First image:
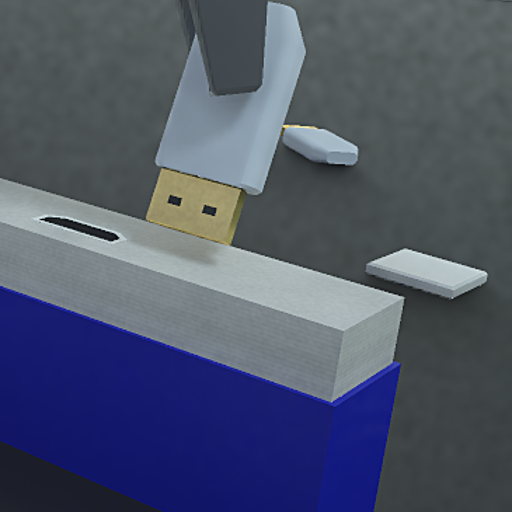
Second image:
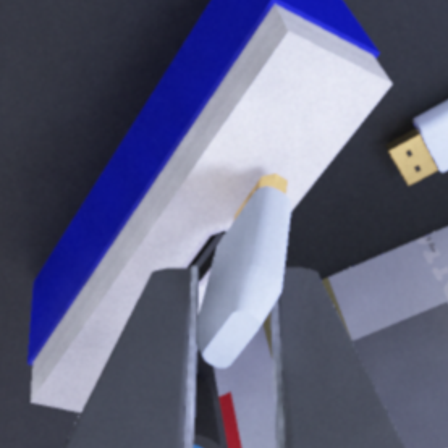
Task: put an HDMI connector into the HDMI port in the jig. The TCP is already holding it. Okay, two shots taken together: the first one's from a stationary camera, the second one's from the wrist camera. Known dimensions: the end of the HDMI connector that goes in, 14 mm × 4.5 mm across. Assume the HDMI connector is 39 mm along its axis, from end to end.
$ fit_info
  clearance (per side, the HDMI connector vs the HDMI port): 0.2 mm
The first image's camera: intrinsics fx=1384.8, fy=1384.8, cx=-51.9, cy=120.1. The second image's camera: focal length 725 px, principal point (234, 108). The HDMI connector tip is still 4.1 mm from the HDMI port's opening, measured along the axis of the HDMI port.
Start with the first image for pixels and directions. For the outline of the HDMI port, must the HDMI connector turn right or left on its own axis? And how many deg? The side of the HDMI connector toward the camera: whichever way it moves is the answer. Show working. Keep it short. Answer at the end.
Across its tip, its midline runs from (150, 222) to (229, 245)
Matched to the HDMI port, that would run from (151, 222) to (228, 245)
So it's rolled about 2° right
So: Left, 2°

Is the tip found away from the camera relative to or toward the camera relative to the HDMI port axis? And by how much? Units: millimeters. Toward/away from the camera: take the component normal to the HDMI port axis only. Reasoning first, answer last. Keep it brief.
The first image: tip at (189, 233), HDMI port at (82, 228)
The second image: tip at (258, 200), HDMI port at (208, 255)
Let g be the gap along the axis, d the offset away from the first image's camera, and s the offset to the right in the first image
s ≈ 17.3 mm
In the first image it looks 1.5 mm out along the axis: 0.96 g + 0.27 d - 0.01 s = 1.5
In the second image it looks 11.4 mm across the axis (right is positive): -0.98 d + 0.18 s = 11.4
Solving: g = 4.1 mm, d = -8.5 mm
So: Toward, 8.5 mm

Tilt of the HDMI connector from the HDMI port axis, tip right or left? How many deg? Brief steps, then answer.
Tip at (189, 233)
20 mm back along its center line: (227, 115)
If it were straight, that would be at (207, 111)
The difference has a component of 21.8 px right
At about 6.42 px/mm, that's 21.8 / 6.42 = 3.4 mm
Its rear end leans asin(3.4 / 20) = 10° that way, so its tip points left
So: Left, 10°

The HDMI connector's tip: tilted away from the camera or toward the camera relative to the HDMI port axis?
Toward

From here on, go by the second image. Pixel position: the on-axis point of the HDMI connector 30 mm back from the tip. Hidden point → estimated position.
(238, 299)

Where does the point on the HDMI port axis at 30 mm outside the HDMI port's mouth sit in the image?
(233, 380)

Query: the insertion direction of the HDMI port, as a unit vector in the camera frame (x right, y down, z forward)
[-0.17, -0.55, 0.82]

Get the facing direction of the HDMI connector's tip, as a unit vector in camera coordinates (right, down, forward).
[0.13, -0.38, 0.91]

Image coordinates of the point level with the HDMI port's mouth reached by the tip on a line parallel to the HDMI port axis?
(254, 186)

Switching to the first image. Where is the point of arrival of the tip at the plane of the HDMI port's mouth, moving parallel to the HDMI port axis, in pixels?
(185, 258)
